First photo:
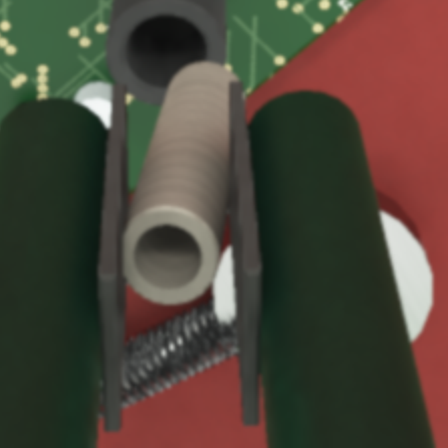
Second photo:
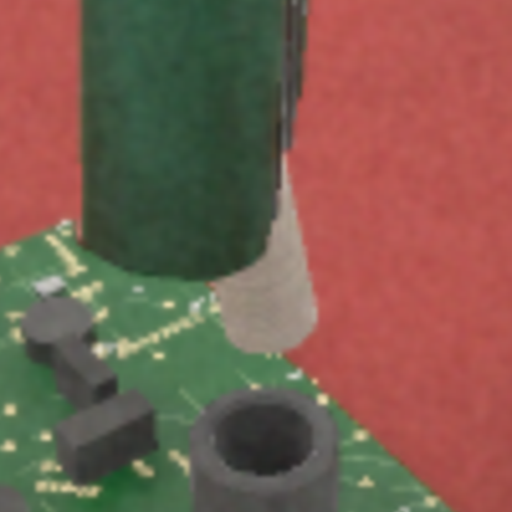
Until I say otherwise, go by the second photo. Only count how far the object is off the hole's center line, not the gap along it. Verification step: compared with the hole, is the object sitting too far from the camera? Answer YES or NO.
YES

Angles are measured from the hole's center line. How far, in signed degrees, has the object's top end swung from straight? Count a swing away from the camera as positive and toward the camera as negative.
-4.1°

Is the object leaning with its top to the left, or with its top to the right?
Top to the left

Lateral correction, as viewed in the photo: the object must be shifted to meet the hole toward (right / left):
Left
